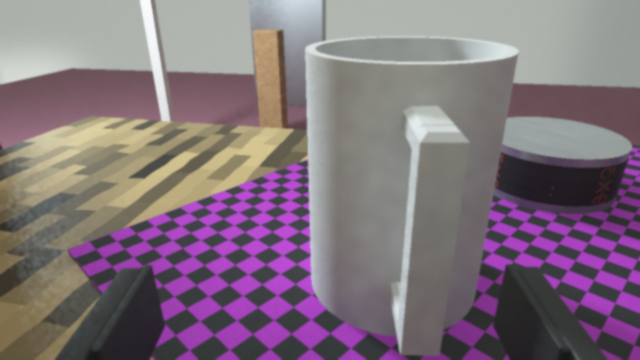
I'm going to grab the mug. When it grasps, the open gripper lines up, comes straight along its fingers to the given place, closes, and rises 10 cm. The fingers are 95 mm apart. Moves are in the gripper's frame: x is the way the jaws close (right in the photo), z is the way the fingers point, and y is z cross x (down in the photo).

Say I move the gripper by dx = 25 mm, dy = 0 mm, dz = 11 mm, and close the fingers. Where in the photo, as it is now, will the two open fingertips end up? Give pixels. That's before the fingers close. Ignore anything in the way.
(254, 271) and (568, 270)

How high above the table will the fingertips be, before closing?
46 mm

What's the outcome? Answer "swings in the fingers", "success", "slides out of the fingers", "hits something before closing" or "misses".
success

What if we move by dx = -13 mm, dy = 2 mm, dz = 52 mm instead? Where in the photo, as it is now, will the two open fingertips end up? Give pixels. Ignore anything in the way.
(175, 211) and (414, 210)

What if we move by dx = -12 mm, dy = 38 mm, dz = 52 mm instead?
(189, 284) and (409, 284)

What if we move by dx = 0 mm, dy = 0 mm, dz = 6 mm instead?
(166, 282) and (490, 281)

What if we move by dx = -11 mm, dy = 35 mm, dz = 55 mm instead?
(193, 275) and (411, 274)

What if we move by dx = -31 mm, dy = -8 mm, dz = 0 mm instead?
(41, 274) and (386, 273)
